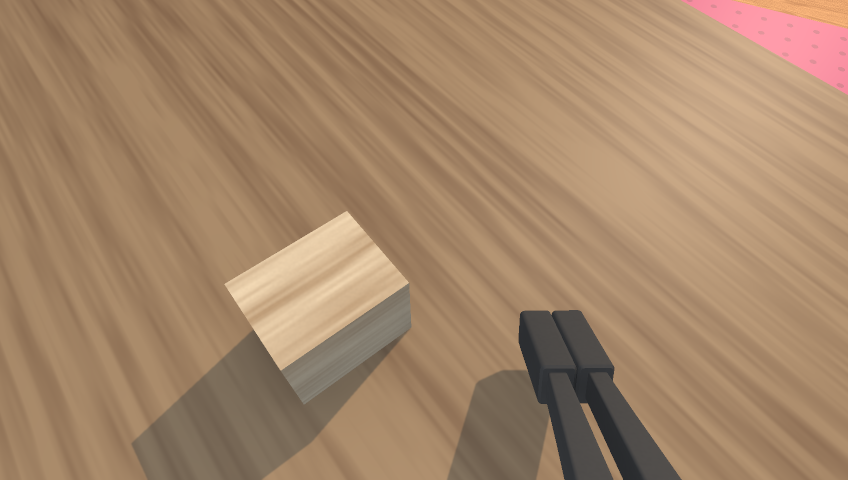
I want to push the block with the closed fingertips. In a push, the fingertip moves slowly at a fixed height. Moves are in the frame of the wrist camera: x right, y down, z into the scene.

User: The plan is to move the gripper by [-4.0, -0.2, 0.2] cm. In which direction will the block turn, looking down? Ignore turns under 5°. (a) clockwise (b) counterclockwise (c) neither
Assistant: c
